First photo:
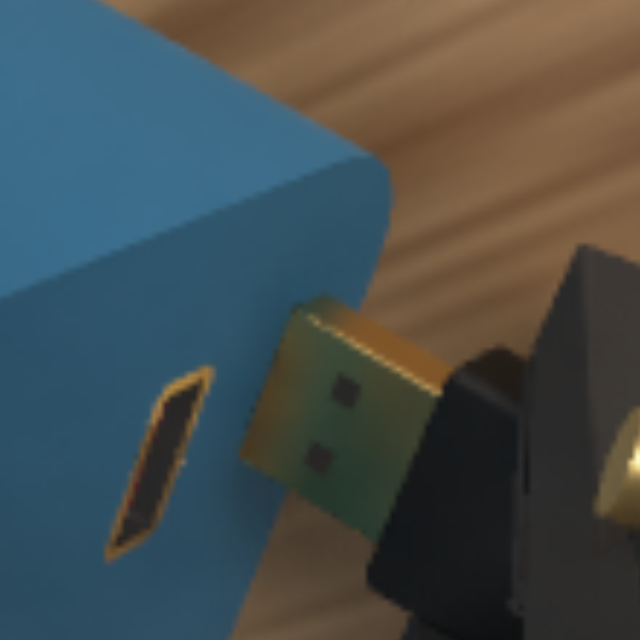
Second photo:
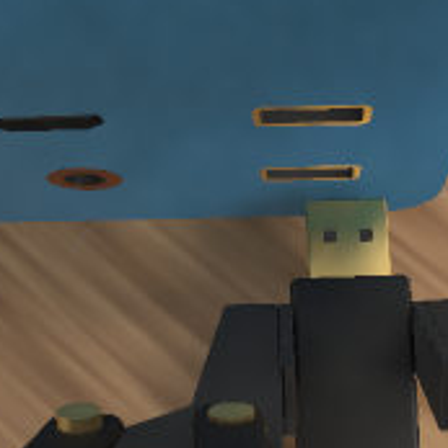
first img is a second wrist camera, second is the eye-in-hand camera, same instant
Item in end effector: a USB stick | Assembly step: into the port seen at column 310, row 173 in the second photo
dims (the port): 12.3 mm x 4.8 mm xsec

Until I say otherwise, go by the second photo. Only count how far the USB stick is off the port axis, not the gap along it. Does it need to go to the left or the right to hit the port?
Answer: left
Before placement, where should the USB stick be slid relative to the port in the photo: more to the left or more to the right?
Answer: It should be slid more to the left.
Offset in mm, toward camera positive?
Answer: -9 mm
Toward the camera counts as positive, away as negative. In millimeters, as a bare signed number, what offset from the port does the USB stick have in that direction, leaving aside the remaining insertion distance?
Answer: -9
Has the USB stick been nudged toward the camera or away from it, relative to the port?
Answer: Away from it
